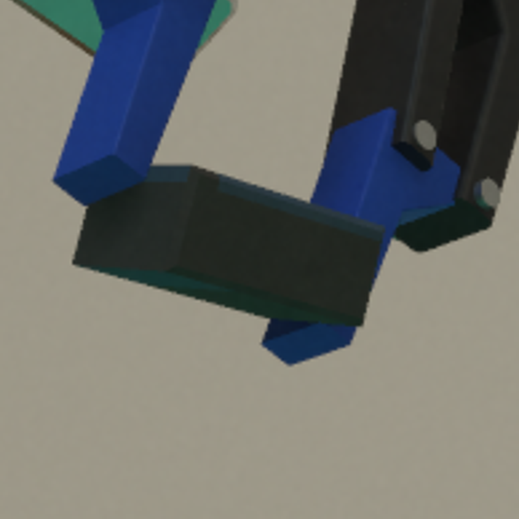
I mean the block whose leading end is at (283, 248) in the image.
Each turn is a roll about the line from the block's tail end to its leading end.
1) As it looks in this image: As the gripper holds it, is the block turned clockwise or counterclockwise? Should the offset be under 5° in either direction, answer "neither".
counterclockwise

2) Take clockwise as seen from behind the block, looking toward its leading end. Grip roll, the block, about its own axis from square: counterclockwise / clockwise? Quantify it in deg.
20° clockwise
